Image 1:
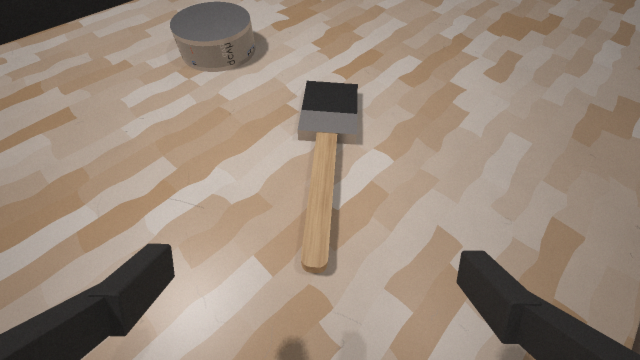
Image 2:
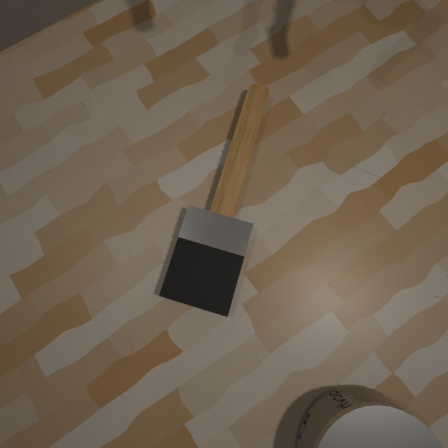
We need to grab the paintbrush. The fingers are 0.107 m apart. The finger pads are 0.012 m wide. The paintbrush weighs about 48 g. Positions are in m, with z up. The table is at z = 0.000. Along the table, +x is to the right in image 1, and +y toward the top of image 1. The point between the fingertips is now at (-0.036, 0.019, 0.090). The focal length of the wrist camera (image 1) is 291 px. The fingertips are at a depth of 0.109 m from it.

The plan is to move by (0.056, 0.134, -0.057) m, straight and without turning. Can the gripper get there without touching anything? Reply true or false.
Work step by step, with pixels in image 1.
Path of the gripper's tip: (316, 264) to (386, 123)
Height above the table: 0.090 m to 0.032 m
Nothing is in the way.
Answer: true
